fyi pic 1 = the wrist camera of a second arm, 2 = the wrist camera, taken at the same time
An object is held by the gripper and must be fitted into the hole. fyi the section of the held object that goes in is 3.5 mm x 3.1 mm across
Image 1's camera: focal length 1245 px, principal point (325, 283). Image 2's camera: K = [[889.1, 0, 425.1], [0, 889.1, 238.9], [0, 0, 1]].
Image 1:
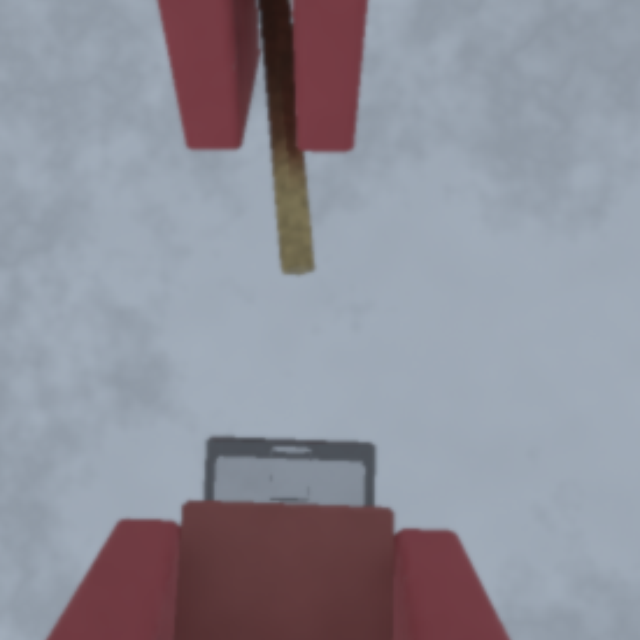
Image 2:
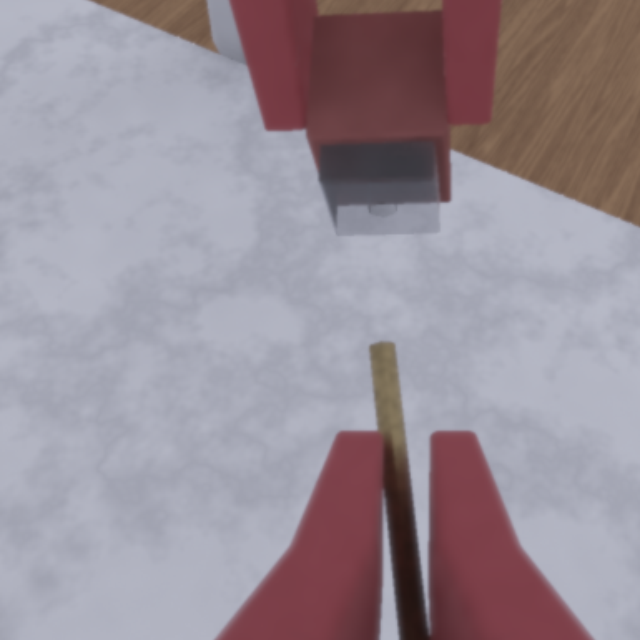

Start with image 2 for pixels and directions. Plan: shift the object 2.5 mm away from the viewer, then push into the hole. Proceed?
No. That move goes the wrong way. Swing the object's tail end 7 degrees to the left, pivoting on its tip. Roll it 5 degrees anticlockwise, as seen from its tail end. Move the object 2.5 mm toward the viewer. Then guide it straight in.
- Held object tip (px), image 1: (298, 270)
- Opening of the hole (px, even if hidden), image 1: (291, 449)
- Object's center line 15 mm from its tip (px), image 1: (284, 117)
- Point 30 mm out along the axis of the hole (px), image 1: (304, 122)
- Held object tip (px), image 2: (381, 345)
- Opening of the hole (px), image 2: (382, 210)
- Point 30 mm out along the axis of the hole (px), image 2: (377, 456)
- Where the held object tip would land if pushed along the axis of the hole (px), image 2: (384, 219)
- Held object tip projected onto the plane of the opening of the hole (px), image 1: (290, 453)
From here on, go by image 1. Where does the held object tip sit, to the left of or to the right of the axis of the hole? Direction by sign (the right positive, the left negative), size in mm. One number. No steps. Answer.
0.0
